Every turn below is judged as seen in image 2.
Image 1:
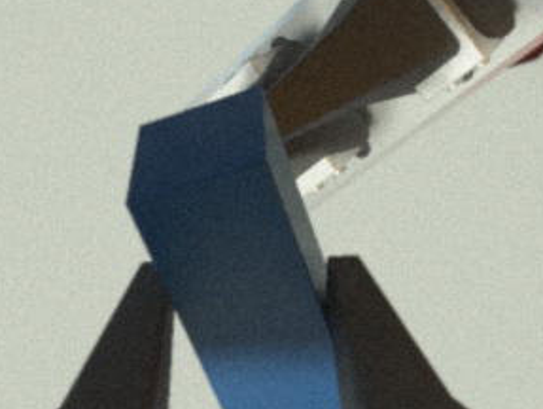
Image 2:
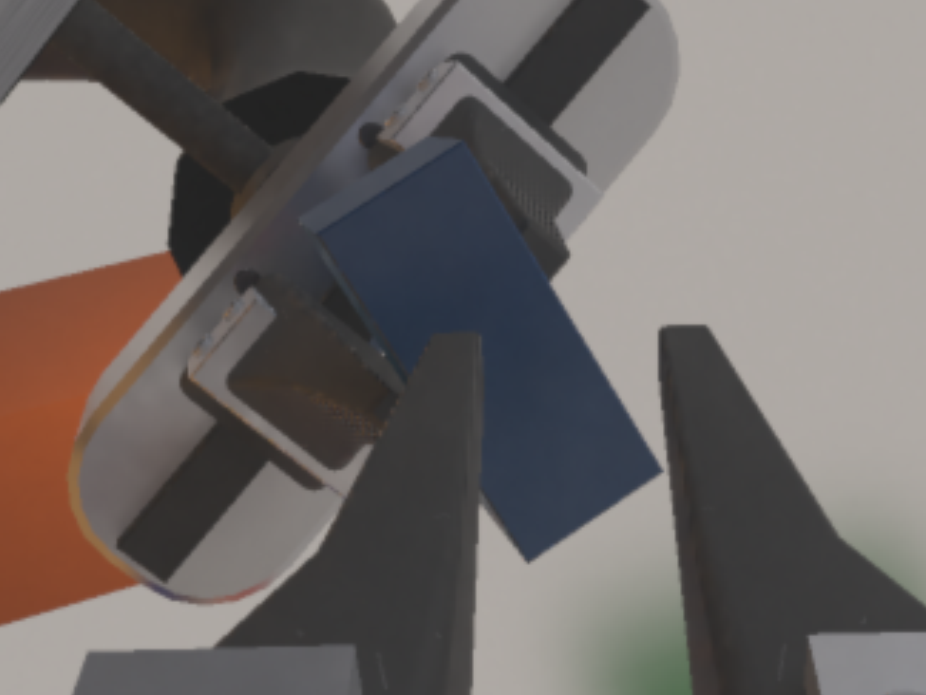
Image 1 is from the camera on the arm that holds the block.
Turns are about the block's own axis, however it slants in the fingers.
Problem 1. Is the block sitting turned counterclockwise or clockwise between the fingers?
Clockwise
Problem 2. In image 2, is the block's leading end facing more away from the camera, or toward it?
Toward
